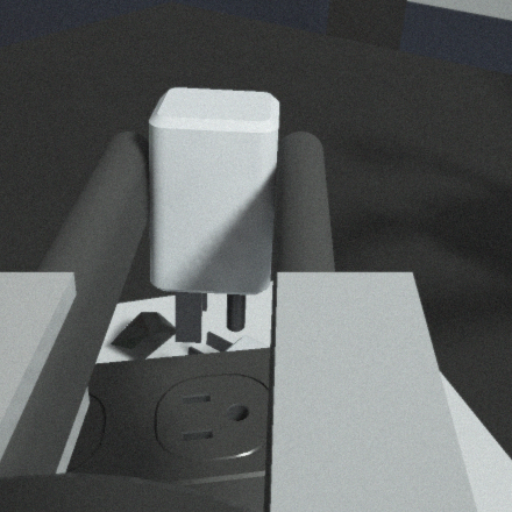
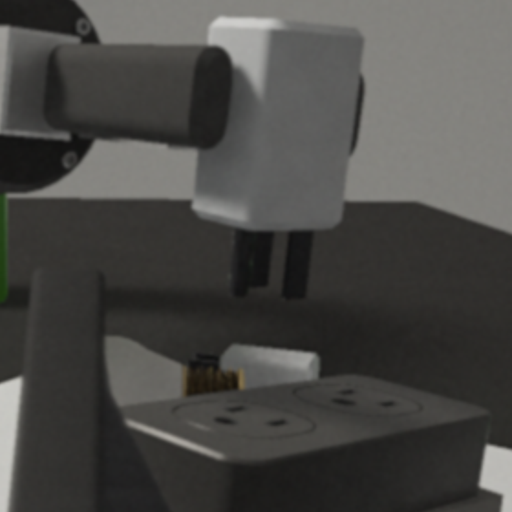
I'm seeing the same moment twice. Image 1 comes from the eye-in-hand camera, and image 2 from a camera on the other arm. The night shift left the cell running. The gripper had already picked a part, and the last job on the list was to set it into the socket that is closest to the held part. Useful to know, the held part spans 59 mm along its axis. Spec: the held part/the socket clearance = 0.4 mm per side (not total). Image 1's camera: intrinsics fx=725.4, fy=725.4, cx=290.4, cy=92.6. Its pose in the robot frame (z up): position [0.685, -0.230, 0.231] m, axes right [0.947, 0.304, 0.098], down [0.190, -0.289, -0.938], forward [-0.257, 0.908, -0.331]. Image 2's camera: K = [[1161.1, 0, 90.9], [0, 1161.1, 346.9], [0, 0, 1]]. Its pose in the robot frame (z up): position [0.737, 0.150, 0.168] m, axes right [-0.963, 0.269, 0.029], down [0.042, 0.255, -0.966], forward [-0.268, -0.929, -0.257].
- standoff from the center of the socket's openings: 29.0 mm
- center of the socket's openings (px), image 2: (244, 418)
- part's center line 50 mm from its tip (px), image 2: (282, 68)
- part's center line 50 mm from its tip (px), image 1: (216, 142)
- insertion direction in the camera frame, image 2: [-0.09, 0.98, 0.20]

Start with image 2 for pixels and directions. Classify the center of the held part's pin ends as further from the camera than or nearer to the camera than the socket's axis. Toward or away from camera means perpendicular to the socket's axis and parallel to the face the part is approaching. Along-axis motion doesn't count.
further

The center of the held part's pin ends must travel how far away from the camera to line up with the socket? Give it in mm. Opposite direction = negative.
-0.7
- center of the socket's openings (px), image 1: (215, 414)
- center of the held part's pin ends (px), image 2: (257, 293)
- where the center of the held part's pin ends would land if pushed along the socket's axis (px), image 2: (242, 417)

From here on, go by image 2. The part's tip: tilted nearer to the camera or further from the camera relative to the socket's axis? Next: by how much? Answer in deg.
further, 3°
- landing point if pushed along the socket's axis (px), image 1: (215, 416)
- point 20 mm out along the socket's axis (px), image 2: (254, 333)
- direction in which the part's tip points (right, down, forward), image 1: [-0.05, 0.95, 0.32]

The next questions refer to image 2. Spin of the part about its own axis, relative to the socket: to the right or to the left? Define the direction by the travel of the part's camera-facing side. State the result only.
left
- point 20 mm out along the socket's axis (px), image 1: (213, 353)
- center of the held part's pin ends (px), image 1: (212, 326)
